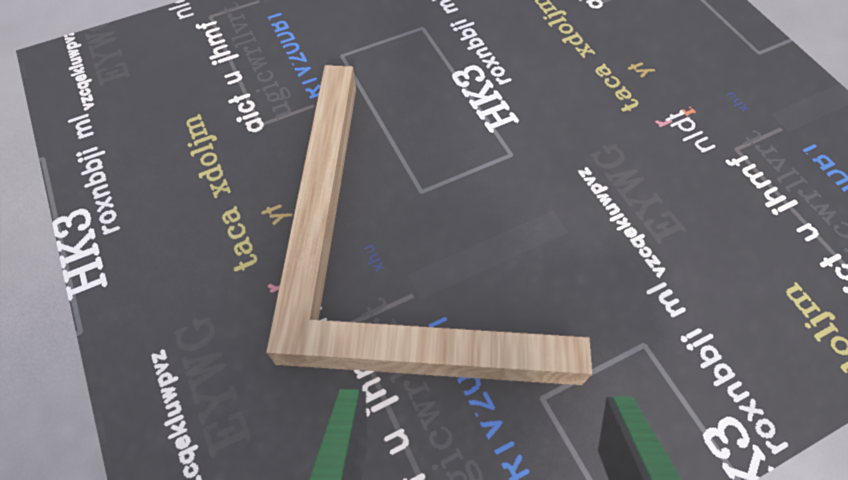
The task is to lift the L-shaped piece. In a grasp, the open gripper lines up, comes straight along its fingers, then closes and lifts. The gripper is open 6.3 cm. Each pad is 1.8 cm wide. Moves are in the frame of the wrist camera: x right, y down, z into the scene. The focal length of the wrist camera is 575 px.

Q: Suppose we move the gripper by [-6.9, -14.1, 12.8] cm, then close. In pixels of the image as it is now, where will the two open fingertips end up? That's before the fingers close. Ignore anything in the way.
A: [252, 51] and [379, 53]

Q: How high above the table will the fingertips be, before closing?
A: 2.3 cm

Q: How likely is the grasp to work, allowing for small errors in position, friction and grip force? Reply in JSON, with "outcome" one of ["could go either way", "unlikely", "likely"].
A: {"outcome": "unlikely"}
